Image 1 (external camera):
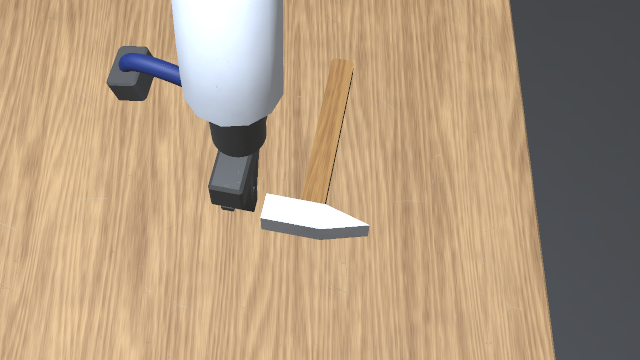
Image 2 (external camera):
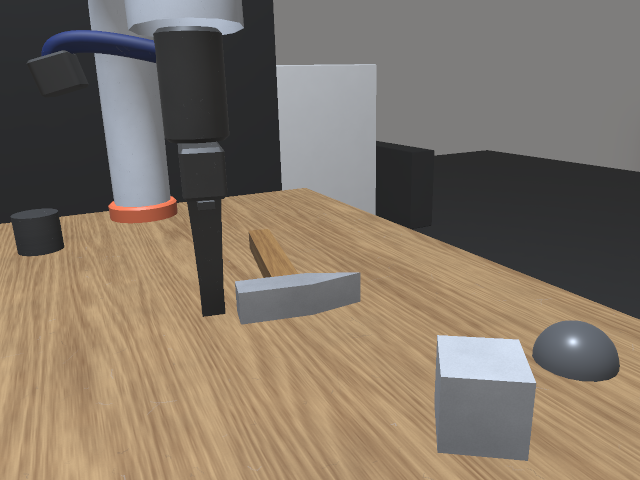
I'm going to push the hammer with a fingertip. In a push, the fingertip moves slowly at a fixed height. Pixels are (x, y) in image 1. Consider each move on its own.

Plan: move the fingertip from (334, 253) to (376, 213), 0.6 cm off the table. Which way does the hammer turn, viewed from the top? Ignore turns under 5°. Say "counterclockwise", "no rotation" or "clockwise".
counterclockwise

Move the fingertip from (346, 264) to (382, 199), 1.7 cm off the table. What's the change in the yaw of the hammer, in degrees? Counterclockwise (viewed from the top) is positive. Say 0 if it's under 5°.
24

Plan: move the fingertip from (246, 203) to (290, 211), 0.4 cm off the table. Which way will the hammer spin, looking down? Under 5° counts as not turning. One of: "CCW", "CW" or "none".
none
